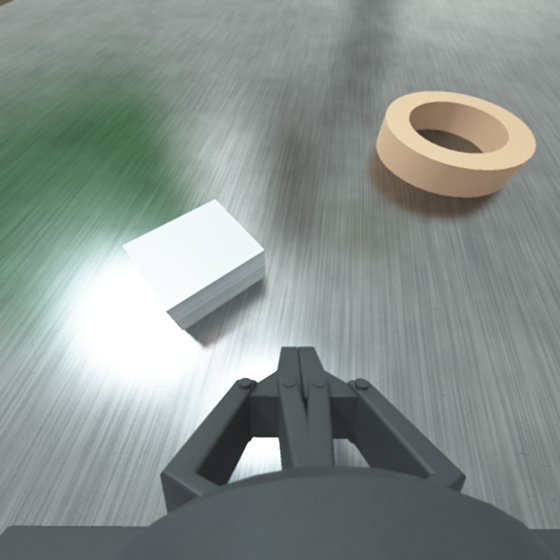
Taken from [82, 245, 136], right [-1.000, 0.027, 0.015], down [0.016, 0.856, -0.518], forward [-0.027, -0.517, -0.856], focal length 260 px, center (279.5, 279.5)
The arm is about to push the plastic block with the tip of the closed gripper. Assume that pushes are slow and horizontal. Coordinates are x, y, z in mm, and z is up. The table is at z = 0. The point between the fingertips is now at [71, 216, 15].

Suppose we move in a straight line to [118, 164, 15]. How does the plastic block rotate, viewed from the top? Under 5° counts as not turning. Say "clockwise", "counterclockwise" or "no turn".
no turn
